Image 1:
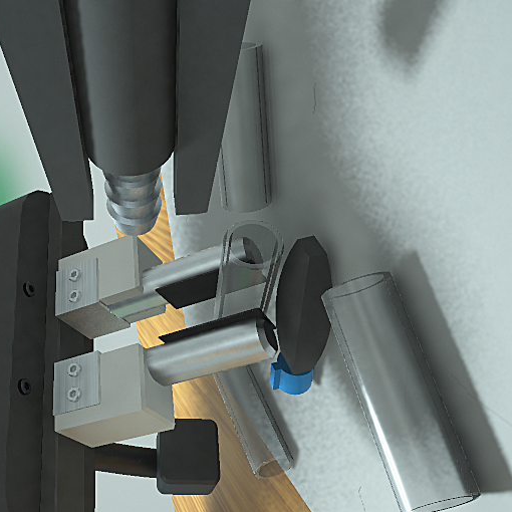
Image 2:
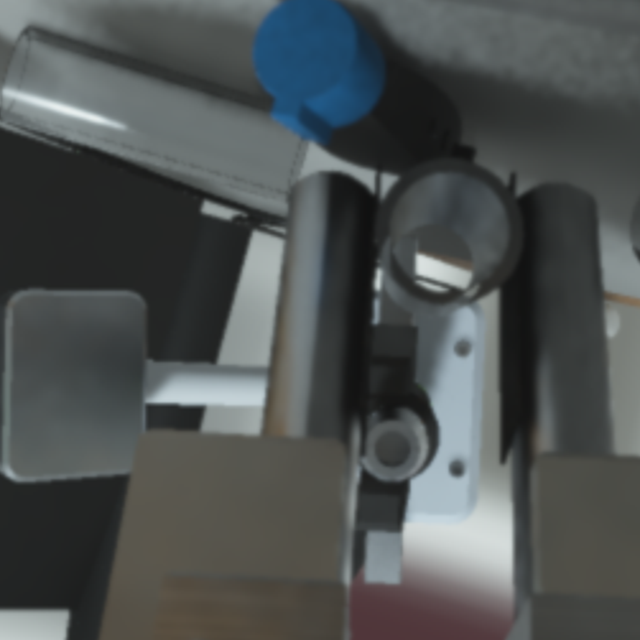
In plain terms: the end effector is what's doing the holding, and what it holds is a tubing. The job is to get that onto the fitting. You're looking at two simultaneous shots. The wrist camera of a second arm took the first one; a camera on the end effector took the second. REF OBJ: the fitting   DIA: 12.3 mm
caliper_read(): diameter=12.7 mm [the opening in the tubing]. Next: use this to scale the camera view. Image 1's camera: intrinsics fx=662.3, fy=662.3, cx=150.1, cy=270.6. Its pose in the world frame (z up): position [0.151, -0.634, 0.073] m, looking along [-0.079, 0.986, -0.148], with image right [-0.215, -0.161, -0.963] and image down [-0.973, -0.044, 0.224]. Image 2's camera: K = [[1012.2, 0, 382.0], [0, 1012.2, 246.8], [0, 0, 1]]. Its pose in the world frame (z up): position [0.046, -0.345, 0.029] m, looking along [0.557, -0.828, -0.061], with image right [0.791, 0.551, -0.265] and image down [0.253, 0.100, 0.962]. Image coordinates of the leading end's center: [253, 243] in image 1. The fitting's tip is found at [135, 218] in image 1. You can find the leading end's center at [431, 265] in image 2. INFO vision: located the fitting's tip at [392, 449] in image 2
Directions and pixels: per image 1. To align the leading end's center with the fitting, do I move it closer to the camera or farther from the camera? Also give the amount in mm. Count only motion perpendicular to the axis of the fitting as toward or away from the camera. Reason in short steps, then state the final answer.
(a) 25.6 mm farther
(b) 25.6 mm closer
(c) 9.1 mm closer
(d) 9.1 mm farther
Leading end at [253, 243], fitting at [135, 218]
Gap along the axis ≈ 19.6 mm
Pushed straight on, it lands at [262, 195]
Its miss has a component of 30.9 px farther from the camera
Scale that way ≈ 3.4 px/mm
Offset = 30.9 / 3.4 = 9.1 mm
Answer: c
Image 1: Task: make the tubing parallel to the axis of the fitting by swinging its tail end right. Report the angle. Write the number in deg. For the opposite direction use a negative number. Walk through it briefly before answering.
Leading end at [253, 243]
30 mm back along its center line: [242, 300]
If it were straight, that would be at [242, 301]
The difference has a component of 0.3 px left
At about 3.39 px/mm, that's 0.3 / 3.39 = 0.1 mm
Its tail end leans asin(0.1 / 30) = 0° that way
Answer: 0
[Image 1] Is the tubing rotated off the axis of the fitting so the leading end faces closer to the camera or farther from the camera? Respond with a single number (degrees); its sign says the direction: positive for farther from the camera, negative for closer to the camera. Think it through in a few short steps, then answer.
Leading end at [253, 243]
30 mm back along its center line: [242, 300]
If it were straight, that would be at [242, 301]
The difference has a component of 1.3 px farther from the camera
At about 2.91 px/mm, that's 1.3 / 2.91 = 0.4 mm
Its tail end leans asin(0.4 / 30) = 1° that way, so its leading end points closer to the camera
Answer: -1
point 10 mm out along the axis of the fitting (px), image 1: [136, 244]
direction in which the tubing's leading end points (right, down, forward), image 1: [-0.02, -0.53, -0.85]
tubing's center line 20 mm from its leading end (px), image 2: [437, 254]
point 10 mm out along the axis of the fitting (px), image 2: [391, 455]
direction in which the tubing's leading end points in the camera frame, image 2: [0.01, 0.09, 1.00]
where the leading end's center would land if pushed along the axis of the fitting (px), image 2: [428, 274]
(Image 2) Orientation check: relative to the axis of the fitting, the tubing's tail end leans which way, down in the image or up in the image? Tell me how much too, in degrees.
0°
